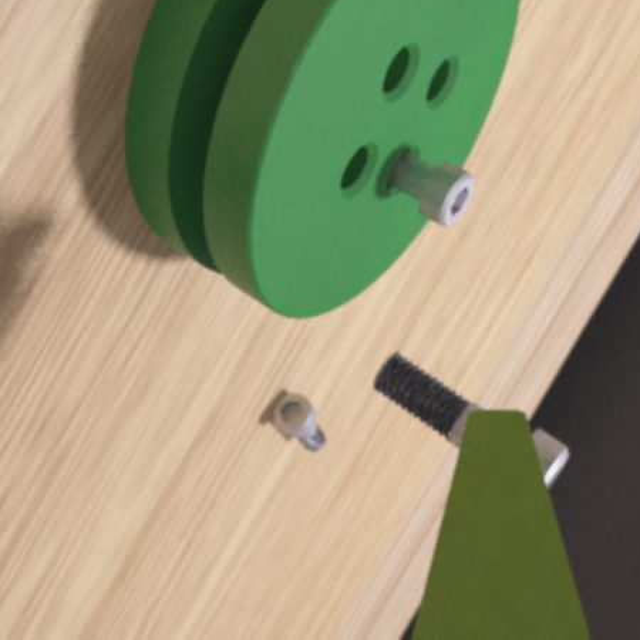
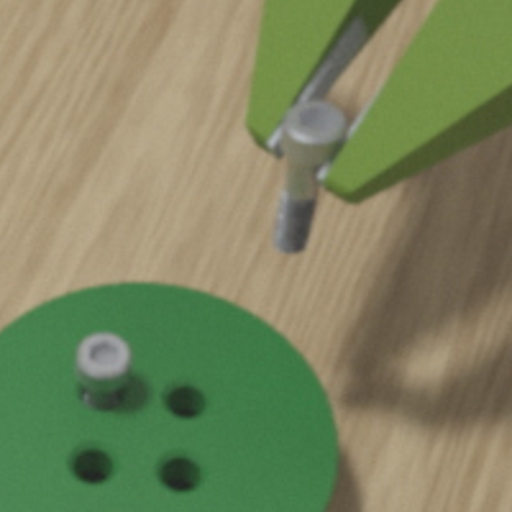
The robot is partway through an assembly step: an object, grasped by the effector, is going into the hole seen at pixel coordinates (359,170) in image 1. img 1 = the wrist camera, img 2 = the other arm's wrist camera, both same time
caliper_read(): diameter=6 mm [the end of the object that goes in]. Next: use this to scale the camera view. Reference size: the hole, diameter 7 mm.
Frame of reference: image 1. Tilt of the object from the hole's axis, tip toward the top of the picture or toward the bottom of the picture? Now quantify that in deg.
2° up
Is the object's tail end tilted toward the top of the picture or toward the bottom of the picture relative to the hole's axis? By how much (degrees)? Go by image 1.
2° down
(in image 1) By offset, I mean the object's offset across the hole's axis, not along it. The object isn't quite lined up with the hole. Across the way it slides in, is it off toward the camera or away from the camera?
toward
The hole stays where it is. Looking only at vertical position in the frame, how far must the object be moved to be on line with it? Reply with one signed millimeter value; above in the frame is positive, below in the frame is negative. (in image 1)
+21 mm
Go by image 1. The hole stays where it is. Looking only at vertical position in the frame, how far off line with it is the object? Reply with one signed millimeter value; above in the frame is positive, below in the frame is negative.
-21 mm
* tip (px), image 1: (385, 369)
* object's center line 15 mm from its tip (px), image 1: (482, 436)
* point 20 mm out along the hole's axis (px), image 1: (476, 235)
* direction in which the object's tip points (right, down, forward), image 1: [-0.80, -0.51, 0.31]
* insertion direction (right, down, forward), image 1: [-0.81, -0.47, 0.35]
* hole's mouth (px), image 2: (187, 398)
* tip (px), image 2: (290, 242)
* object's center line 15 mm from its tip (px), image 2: (304, 170)
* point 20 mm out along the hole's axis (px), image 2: (199, 325)
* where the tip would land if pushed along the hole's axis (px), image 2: (269, 323)
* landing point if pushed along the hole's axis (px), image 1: (260, 289)
